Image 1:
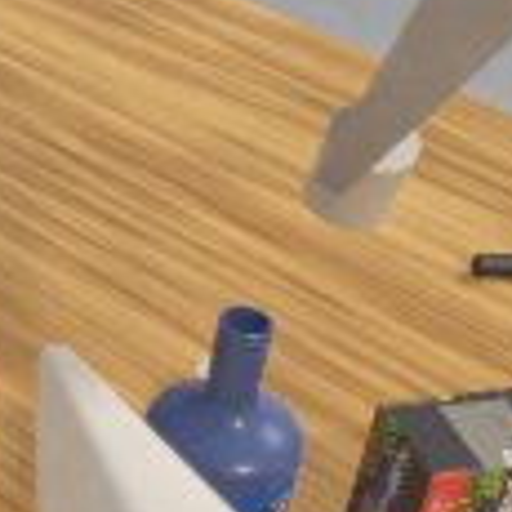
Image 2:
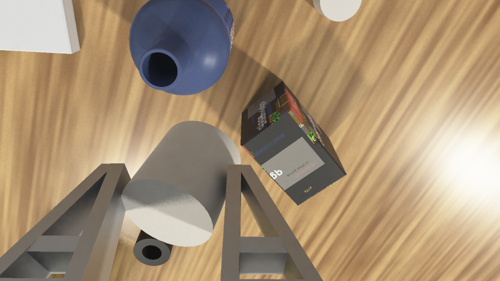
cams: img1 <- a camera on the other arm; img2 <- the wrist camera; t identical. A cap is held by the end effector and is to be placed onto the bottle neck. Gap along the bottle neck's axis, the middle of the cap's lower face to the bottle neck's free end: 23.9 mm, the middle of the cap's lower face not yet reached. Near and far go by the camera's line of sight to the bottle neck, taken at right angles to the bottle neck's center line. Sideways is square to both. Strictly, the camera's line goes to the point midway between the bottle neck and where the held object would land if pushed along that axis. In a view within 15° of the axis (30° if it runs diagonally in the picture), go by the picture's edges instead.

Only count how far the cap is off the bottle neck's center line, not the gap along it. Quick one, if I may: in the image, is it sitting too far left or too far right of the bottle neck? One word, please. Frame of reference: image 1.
right

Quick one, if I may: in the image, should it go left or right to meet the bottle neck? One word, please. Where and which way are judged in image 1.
left

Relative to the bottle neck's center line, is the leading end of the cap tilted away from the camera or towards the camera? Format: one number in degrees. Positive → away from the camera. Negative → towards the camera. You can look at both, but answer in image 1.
17

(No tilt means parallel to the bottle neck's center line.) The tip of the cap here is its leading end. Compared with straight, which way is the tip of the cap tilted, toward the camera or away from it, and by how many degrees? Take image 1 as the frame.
Away from the camera, 17°

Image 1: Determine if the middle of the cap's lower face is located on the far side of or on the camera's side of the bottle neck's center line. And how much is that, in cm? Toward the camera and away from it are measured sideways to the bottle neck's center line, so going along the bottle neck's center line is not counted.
far side, 1.09 cm

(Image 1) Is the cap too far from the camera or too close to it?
Too far from the camera, by 10.9 mm.

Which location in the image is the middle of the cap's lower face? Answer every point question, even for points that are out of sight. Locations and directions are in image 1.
[345, 198]

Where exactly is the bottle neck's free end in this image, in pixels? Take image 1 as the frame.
[246, 321]

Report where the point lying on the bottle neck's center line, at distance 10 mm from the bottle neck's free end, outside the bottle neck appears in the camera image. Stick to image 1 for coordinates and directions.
[255, 277]

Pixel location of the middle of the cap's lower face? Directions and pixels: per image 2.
[202, 153]

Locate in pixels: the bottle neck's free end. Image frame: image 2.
[159, 70]

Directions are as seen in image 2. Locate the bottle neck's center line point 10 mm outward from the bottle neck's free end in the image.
[149, 81]

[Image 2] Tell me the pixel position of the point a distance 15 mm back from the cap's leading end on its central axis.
[170, 209]

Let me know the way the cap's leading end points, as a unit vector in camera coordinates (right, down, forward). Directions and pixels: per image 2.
[0.26, -0.59, 0.76]

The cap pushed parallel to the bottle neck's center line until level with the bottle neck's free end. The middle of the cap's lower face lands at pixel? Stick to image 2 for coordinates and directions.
[213, 109]

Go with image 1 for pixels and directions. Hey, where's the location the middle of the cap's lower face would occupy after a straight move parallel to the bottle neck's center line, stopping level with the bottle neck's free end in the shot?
[318, 303]

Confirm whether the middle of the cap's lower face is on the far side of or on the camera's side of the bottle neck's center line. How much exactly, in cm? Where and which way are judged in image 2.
far side, 0.29 cm
